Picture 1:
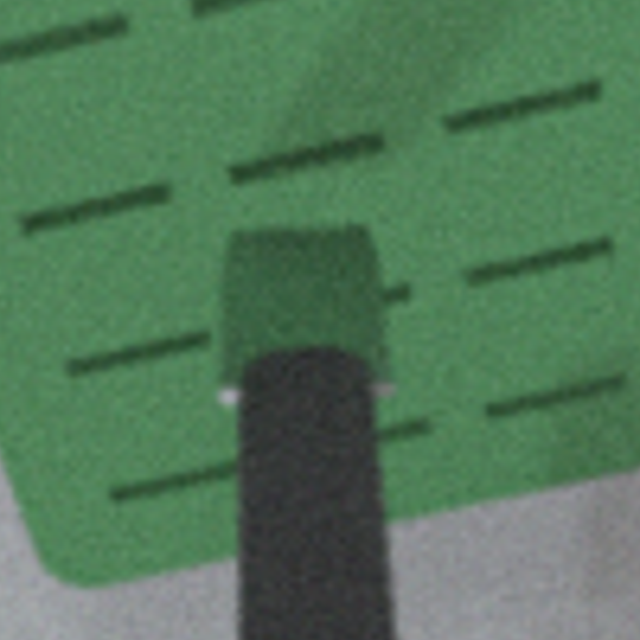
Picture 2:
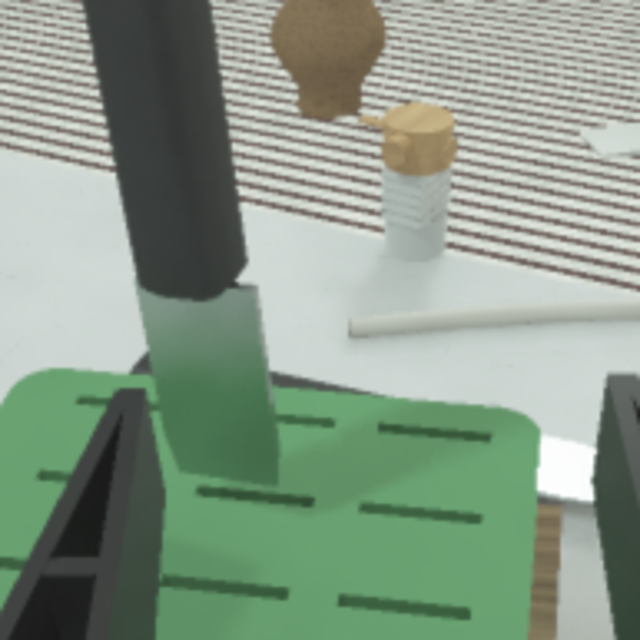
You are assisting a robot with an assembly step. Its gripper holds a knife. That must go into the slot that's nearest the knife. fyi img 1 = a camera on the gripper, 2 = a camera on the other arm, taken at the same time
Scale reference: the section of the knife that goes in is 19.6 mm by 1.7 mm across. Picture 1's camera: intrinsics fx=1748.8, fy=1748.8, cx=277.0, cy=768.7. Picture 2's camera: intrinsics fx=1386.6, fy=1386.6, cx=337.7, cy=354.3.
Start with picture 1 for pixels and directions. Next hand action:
Tilt the knife's back end 4.5° right, pivoting on its tip. Twist it 9.7° counterclockwise, as seen from its back end. Shift the knife 2.9 mm right and 5.3 mm towards the camera. Then guide it straight in.
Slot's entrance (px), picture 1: (307, 158)
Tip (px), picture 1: (299, 230)
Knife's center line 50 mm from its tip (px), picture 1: (309, 455)
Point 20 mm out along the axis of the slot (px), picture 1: (323, 231)
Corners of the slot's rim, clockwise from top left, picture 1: (227, 167), (383, 130), (386, 150), (232, 186)
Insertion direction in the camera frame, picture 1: [-0.09, -0.69, 0.72]
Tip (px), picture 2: (228, 477)
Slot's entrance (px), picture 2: (254, 496)
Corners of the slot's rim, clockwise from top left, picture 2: (197, 485), (315, 497), (312, 507), (193, 495)
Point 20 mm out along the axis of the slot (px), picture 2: (248, 401)
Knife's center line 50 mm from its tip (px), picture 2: (182, 208)
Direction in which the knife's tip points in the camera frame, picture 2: [0.09, 0.83, 0.56]
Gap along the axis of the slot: 8.1 mm
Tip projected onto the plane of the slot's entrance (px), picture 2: (230, 515)
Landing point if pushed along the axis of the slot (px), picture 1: (293, 201)
